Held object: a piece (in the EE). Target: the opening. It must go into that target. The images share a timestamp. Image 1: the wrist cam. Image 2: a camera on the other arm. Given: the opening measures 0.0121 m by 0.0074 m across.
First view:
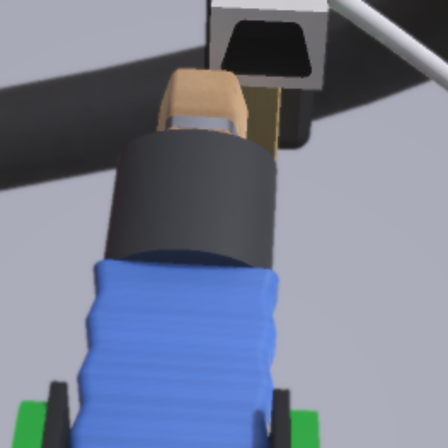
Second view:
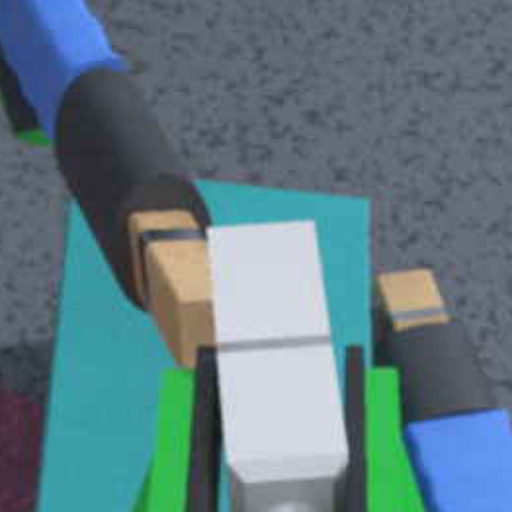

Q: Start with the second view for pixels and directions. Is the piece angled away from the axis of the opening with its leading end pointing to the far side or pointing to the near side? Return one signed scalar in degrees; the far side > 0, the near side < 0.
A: 0
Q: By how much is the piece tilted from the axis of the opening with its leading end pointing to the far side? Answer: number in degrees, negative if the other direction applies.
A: 0
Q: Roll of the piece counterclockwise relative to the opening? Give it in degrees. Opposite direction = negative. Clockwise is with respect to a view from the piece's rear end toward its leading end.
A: 0
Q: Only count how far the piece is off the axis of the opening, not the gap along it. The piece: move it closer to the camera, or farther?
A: Closer
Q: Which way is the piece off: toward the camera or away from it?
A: Away from the camera, 8 mm.
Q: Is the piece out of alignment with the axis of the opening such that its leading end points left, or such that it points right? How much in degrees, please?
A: right, 18 degrees
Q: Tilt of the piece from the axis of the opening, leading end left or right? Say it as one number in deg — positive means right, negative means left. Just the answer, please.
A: 18
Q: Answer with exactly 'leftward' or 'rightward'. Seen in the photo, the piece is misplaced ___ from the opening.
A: leftward
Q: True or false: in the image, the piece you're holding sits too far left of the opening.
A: True
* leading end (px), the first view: (204, 90)
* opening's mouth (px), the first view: (267, 48)
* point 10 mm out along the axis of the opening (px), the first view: (266, 76)
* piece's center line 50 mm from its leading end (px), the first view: (177, 376)
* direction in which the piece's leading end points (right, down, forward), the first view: [0.06, -0.80, 0.60]
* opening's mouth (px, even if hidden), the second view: (262, 281)
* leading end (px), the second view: (211, 333)
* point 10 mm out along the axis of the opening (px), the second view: (255, 216)
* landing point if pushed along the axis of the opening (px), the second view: (211, 341)
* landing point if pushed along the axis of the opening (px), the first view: (204, 87)
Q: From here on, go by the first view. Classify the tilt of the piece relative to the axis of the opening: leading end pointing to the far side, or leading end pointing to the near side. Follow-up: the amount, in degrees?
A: near side, 18 degrees
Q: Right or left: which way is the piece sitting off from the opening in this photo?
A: left
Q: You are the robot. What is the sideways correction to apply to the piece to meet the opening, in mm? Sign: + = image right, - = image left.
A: +8 mm
